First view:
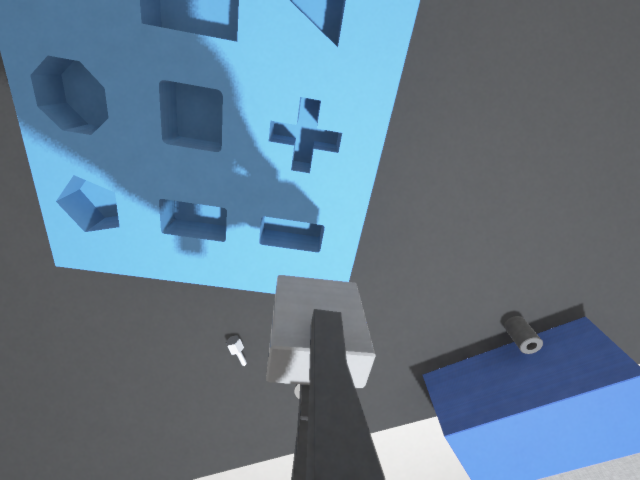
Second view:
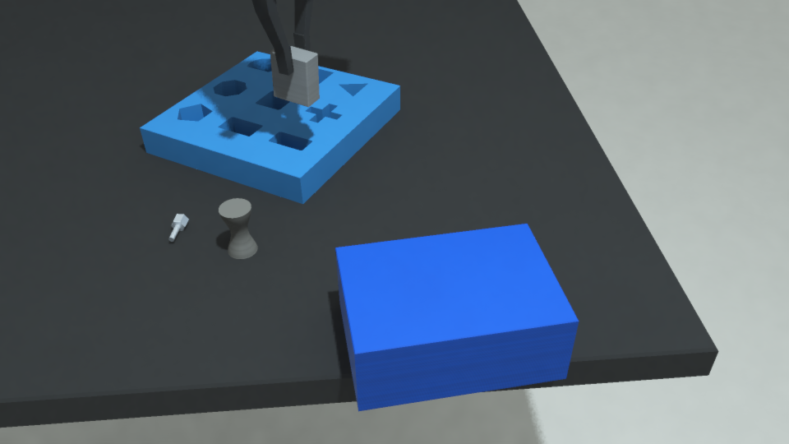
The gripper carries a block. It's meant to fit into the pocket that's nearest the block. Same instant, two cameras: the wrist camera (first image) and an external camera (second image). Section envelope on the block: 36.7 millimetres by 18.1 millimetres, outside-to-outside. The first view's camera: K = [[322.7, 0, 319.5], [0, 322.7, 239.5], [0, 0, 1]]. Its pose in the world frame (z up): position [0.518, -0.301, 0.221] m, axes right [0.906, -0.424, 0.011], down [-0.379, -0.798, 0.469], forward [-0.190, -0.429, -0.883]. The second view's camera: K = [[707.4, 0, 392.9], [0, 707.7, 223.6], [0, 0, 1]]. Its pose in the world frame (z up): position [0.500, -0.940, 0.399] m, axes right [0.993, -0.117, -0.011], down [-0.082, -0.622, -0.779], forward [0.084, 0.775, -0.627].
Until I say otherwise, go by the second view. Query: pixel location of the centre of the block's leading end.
(296, 97)
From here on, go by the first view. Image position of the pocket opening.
(291, 235)
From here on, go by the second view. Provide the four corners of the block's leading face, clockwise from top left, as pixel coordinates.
(274, 96), (285, 88), (319, 98), (308, 107)
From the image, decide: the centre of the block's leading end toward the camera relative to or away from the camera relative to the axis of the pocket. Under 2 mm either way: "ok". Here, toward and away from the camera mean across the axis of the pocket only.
toward
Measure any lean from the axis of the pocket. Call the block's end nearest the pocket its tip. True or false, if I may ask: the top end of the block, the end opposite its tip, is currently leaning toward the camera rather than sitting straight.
True
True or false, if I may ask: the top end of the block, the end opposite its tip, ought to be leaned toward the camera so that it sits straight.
False
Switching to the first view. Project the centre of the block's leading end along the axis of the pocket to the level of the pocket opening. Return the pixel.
(315, 242)
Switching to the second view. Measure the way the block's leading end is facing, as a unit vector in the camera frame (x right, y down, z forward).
[-0.03, 0.77, 0.64]
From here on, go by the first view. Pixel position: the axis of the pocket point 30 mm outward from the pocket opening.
(287, 261)
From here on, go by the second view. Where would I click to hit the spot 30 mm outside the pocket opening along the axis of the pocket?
(287, 112)
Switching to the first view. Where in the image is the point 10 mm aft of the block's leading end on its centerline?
(315, 307)
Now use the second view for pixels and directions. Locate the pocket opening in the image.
(290, 141)
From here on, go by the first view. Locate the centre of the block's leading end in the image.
(315, 293)
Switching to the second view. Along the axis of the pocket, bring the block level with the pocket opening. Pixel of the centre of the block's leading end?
(302, 146)
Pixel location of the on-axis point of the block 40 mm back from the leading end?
(294, 55)
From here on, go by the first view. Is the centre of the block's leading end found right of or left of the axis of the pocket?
right
